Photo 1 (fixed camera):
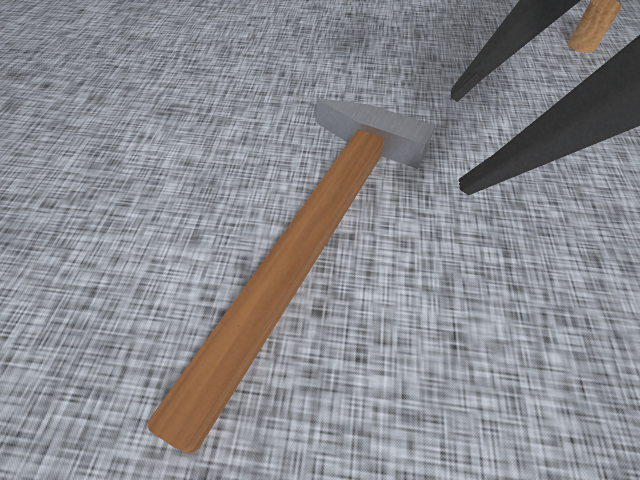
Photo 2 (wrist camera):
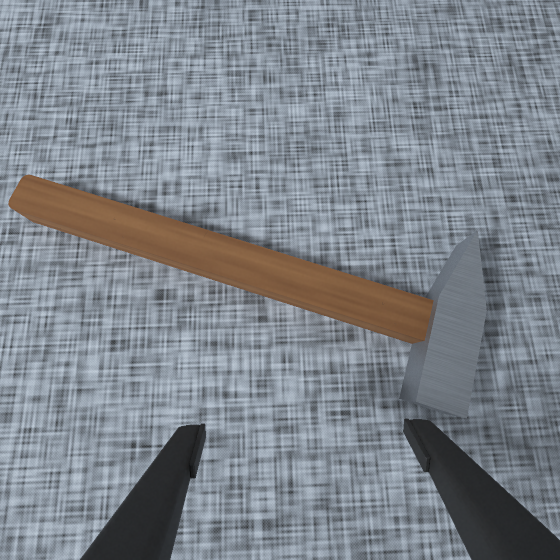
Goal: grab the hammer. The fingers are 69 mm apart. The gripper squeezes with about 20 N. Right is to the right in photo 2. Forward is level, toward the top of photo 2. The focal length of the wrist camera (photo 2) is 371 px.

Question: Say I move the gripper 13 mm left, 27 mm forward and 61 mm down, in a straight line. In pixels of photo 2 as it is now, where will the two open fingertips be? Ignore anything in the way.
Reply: (204, 358) and (336, 355)

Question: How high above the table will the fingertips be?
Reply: 22 mm

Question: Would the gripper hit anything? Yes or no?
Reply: No

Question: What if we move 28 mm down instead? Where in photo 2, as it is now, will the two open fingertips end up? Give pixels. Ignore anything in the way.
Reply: (218, 420) and (381, 416)

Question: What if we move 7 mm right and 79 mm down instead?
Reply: (244, 410) and (368, 407)

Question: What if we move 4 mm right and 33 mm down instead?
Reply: (229, 419) and (387, 415)

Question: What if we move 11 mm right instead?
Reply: (237, 429) and (434, 424)
